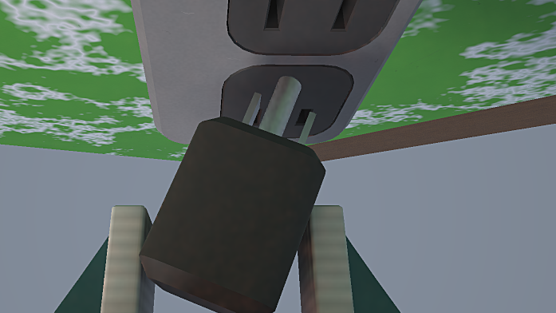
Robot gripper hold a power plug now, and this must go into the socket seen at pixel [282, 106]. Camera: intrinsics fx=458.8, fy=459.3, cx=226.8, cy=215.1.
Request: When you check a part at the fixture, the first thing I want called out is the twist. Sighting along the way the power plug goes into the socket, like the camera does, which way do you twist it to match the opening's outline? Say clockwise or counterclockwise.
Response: clockwise

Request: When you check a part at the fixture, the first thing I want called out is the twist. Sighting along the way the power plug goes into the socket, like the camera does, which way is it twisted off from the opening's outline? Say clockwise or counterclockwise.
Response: counterclockwise

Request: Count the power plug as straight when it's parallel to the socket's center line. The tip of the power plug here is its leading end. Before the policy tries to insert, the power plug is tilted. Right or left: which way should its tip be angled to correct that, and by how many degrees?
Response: Left, 24 degrees

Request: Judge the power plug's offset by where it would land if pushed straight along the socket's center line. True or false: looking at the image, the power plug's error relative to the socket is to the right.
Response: True

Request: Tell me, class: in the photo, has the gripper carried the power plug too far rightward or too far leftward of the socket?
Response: It has carried it too far rightward.

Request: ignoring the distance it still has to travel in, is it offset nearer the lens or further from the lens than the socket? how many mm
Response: nearer the lens, 12.5 mm

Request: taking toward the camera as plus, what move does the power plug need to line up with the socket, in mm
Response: -12.5 mm
